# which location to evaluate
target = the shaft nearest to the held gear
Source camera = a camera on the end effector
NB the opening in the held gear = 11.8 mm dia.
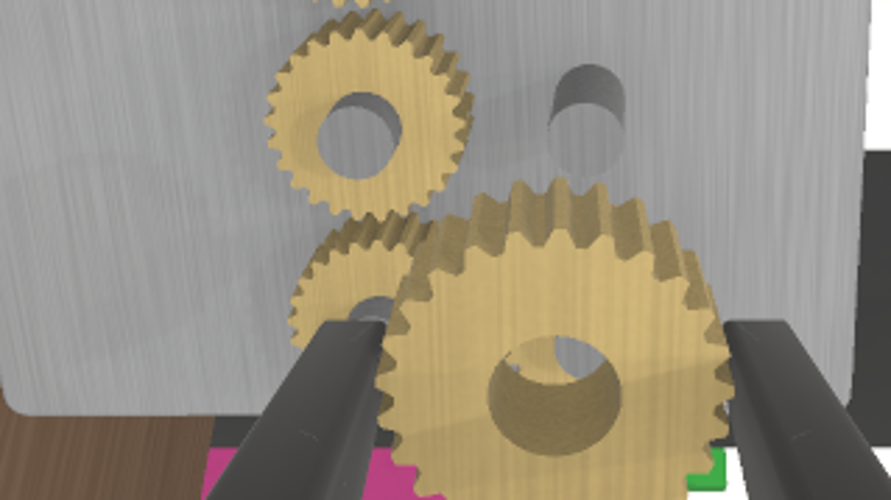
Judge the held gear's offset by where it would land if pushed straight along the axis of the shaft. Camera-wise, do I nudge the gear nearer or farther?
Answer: farther
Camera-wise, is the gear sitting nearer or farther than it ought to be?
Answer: nearer
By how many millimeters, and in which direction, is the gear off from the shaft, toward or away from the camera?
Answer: 4.4 mm toward the camera
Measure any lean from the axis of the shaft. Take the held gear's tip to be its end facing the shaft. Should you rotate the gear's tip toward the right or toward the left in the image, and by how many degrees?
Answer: Toward the right, 2.9°
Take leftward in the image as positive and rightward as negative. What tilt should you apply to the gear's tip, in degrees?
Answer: -2.9°
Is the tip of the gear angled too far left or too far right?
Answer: Too far left
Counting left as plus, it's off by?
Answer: 1.1 mm
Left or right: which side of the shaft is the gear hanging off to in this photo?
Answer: left
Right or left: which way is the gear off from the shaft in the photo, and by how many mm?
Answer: Left, 1.1 mm
